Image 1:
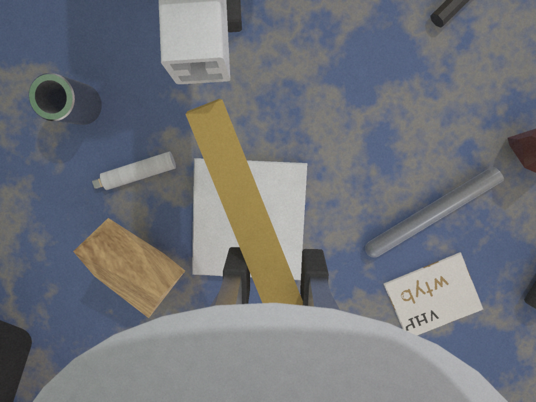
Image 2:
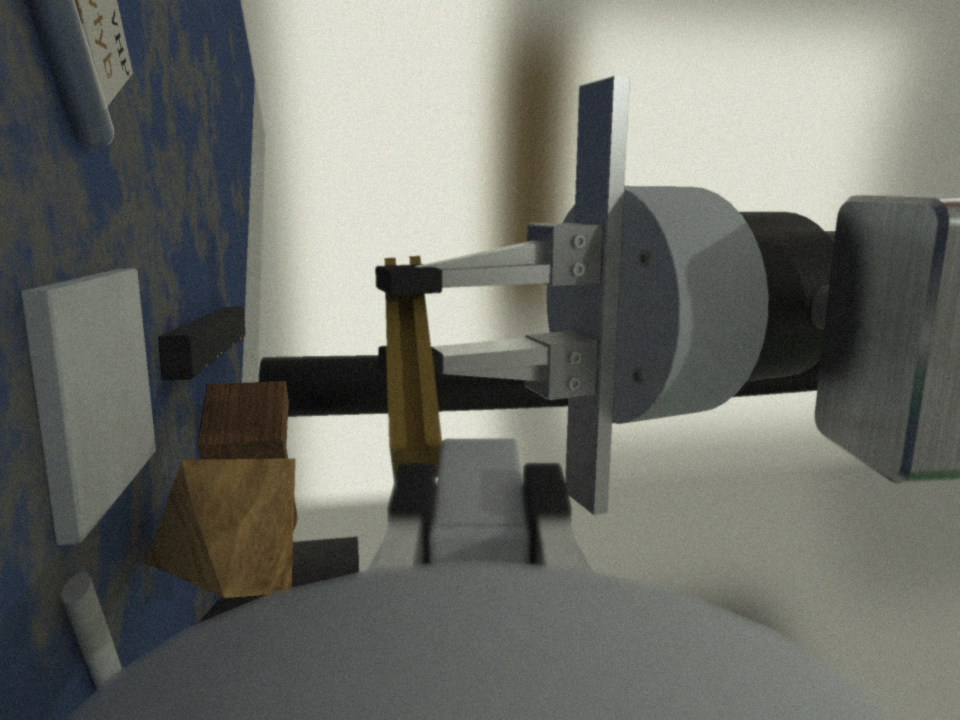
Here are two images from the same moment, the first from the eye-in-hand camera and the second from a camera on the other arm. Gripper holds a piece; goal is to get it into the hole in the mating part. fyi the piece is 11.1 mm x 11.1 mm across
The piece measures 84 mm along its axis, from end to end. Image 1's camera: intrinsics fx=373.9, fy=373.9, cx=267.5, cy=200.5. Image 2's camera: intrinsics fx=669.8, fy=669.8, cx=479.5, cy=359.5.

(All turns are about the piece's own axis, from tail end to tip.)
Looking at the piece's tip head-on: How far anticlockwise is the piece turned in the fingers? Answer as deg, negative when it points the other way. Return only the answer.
4
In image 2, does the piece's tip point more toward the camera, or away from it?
Toward
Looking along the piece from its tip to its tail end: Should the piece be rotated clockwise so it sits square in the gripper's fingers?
Yes
